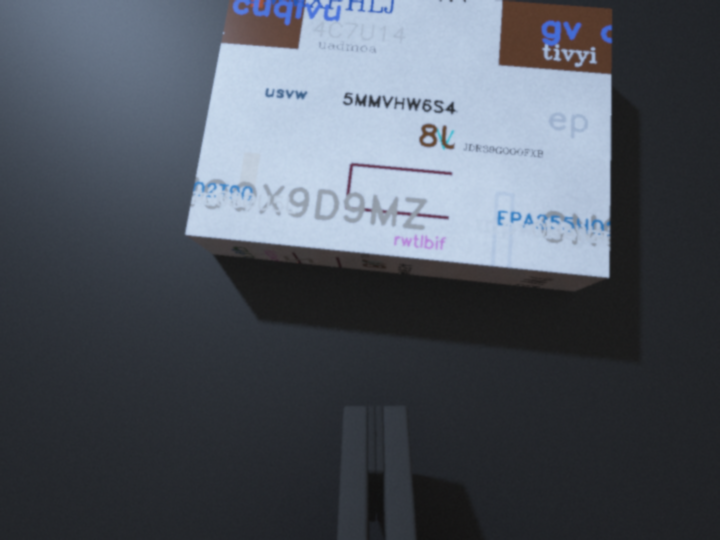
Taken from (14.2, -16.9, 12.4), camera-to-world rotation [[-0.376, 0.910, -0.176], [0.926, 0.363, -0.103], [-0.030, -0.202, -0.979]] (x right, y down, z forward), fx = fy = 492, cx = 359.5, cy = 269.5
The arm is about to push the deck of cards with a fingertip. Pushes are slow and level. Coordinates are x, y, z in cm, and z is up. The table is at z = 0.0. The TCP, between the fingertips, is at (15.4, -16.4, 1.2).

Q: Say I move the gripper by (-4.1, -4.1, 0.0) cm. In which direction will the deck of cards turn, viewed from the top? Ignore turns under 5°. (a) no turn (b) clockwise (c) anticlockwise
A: b

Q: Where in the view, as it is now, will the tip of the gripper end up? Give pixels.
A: (281, 197)

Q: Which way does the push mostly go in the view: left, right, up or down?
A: up
